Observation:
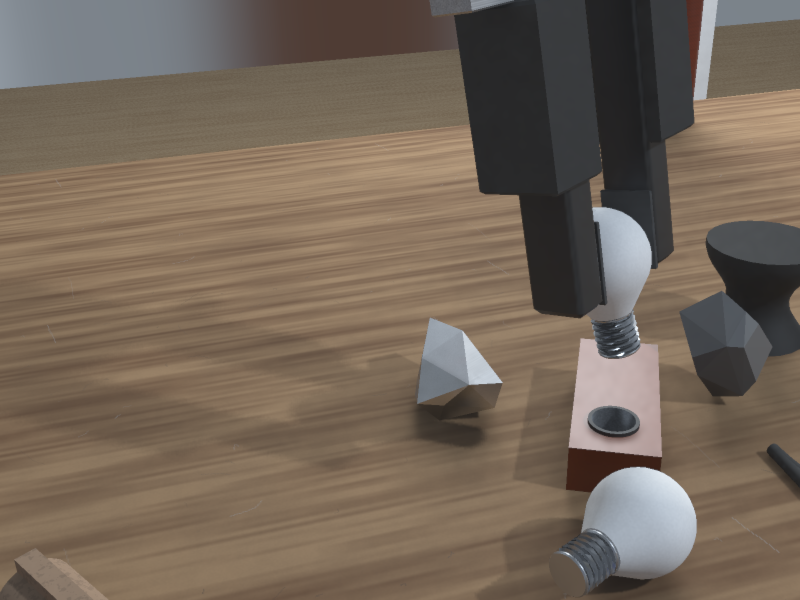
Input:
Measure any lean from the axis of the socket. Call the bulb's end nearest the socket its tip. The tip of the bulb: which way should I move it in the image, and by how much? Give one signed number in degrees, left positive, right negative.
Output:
15°

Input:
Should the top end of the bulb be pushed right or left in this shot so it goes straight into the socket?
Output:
Right.

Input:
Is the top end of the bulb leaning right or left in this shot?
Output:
Left.
